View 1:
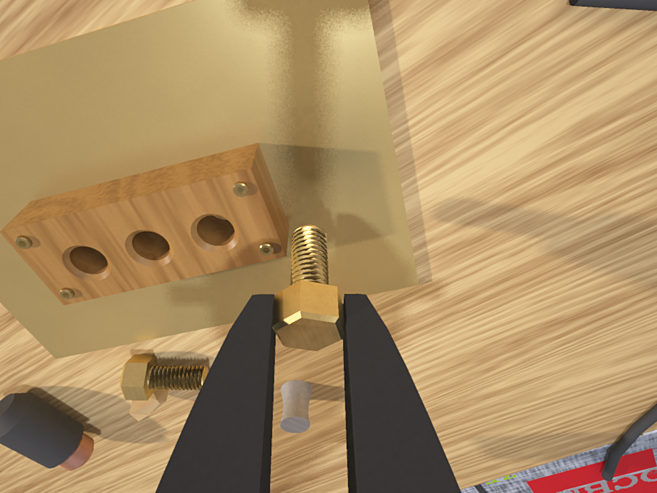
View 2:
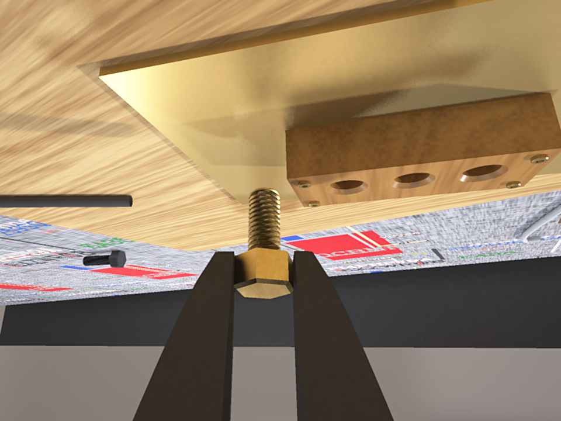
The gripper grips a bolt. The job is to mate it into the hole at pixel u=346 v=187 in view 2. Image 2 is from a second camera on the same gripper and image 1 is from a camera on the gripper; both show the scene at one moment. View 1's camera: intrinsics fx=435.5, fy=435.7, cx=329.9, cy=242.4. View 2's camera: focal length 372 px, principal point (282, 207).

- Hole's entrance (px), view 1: (214, 233)
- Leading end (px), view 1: (309, 236)
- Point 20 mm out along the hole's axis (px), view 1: (202, 271)
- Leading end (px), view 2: (264, 194)
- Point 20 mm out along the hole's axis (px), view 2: (351, 238)
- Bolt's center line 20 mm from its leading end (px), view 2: (264, 242)
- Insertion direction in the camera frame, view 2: [-0.02, -0.95, 0.30]
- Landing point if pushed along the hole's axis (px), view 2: (264, 189)
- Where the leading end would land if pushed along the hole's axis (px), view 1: (309, 232)
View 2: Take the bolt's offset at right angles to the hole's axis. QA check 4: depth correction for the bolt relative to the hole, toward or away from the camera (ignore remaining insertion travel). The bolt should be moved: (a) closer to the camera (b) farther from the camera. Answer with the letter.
b
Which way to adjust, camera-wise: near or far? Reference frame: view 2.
Far.
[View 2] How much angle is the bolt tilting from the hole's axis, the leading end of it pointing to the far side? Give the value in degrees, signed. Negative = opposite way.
+12
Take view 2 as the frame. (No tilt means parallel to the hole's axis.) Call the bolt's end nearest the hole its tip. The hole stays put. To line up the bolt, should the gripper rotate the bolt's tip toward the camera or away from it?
Rotate the tip 12° toward the camera.
